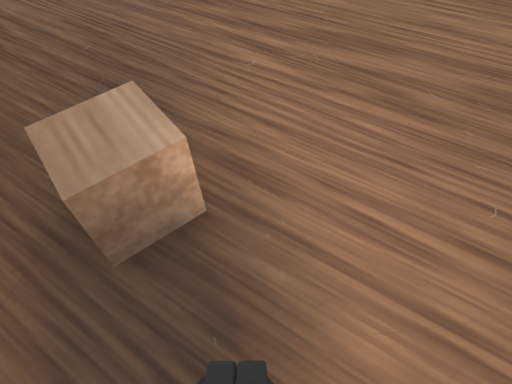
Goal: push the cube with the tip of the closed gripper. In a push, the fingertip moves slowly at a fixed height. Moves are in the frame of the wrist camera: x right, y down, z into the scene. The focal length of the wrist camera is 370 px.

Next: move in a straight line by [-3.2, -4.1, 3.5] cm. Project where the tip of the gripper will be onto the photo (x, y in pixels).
[147, 205]

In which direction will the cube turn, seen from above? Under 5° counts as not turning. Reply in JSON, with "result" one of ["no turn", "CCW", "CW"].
{"result": "no turn"}

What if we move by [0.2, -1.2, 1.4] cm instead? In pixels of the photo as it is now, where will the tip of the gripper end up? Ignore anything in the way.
[247, 313]

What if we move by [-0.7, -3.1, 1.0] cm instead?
[213, 246]
